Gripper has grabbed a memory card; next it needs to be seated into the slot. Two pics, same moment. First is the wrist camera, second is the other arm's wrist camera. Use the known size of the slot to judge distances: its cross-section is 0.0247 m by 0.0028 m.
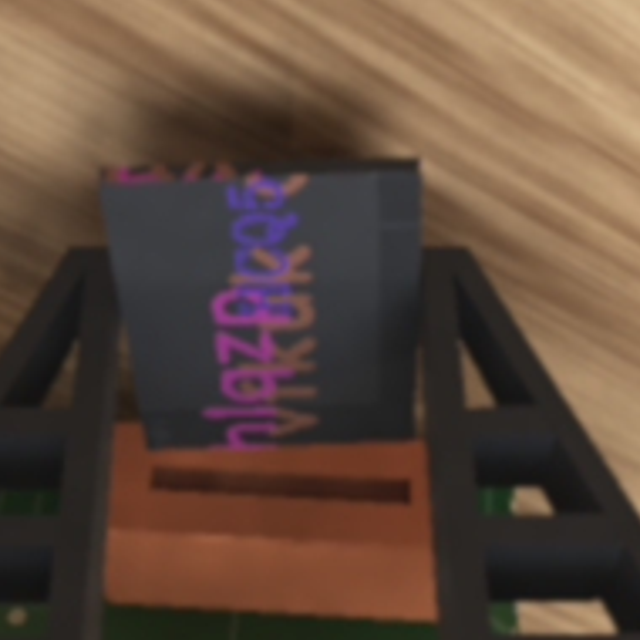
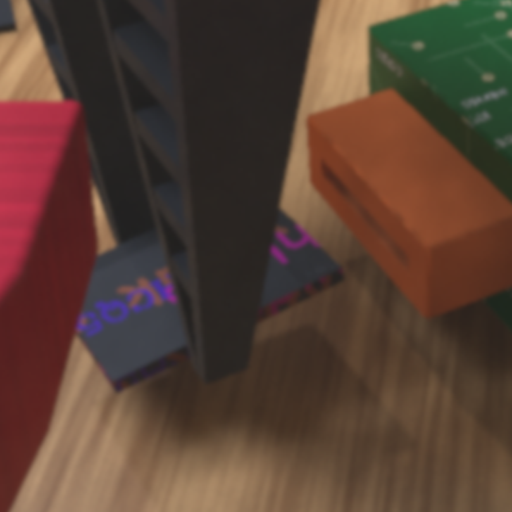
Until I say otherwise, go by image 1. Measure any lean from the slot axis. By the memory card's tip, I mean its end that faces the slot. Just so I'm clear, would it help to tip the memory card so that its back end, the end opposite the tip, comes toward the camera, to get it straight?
Yes
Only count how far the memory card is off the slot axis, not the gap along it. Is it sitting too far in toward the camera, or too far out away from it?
Too far in toward the camera
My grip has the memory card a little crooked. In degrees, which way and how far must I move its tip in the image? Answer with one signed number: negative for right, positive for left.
3°
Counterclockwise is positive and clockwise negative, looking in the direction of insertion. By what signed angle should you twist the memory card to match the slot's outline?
-4°
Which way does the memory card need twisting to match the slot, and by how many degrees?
Clockwise, 4°
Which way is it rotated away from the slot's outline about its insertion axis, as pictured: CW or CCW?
CCW
